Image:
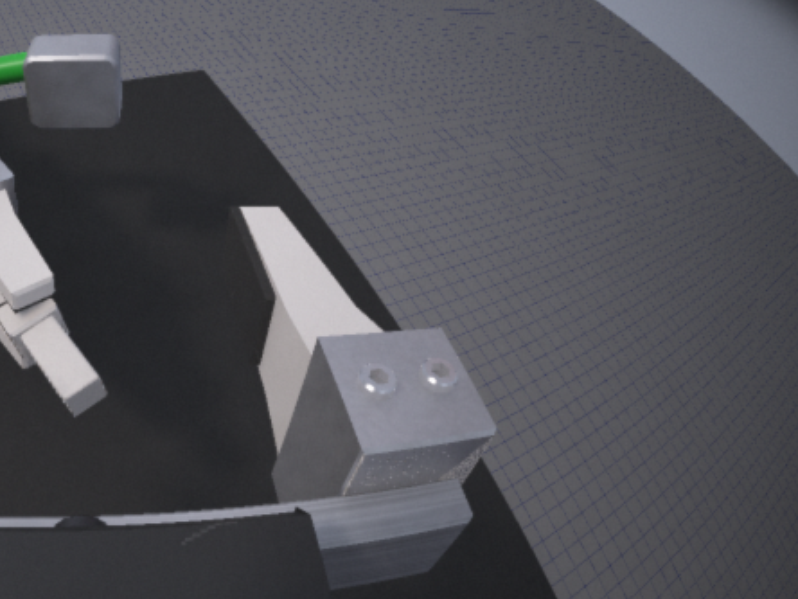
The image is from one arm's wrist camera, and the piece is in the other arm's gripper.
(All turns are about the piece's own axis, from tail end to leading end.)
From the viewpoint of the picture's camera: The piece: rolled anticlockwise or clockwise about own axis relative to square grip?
Anticlockwise
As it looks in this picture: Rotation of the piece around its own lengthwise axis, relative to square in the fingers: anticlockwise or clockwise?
Anticlockwise
